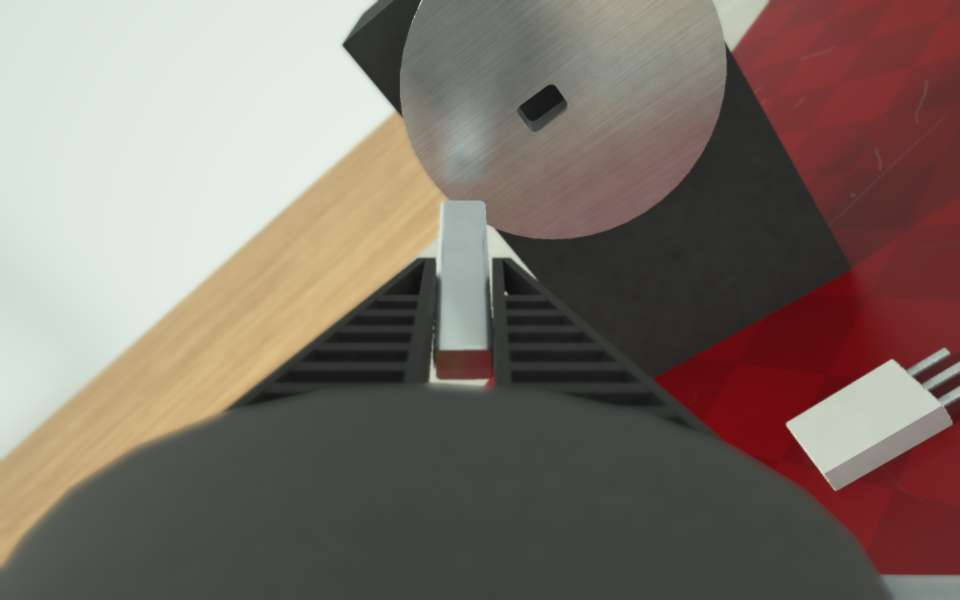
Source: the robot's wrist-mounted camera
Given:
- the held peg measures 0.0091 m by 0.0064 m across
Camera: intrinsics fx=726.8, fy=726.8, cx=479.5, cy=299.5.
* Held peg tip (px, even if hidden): (463, 214)
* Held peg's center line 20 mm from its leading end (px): (463, 264)
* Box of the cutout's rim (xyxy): [514, 81, 571, 134]
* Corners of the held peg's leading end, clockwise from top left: (442, 201), (483, 201), (483, 226), (443, 226)
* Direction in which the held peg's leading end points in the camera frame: [-0.02, -0.55, 0.83]
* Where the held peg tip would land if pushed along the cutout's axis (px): (463, 190)
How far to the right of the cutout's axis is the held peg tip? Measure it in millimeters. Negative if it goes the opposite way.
-18
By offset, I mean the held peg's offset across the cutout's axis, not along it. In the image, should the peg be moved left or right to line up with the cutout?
Right
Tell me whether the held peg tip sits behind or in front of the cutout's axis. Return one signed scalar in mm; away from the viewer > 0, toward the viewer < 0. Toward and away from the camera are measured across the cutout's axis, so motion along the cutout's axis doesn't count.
16
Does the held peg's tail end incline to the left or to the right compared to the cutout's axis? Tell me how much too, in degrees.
1 degree right
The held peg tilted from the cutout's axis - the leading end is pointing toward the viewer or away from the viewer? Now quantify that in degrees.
1 degree toward
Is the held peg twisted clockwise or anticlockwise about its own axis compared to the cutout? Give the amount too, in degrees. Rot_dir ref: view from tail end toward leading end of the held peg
37 degrees clockwise
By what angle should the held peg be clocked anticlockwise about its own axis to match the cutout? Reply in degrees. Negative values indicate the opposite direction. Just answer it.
37
